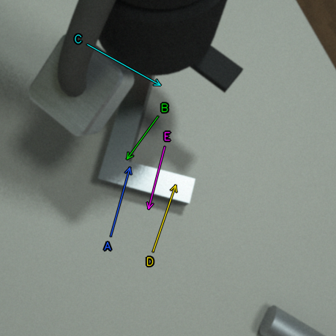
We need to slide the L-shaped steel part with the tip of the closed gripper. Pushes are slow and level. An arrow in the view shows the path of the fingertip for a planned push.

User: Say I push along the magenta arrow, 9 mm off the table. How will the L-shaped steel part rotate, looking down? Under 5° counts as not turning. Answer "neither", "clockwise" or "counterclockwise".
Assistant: clockwise

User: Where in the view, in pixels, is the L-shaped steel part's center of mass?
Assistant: (138, 141)

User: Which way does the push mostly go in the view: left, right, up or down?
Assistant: down

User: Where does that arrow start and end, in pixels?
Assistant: From (164, 146) to (148, 208)
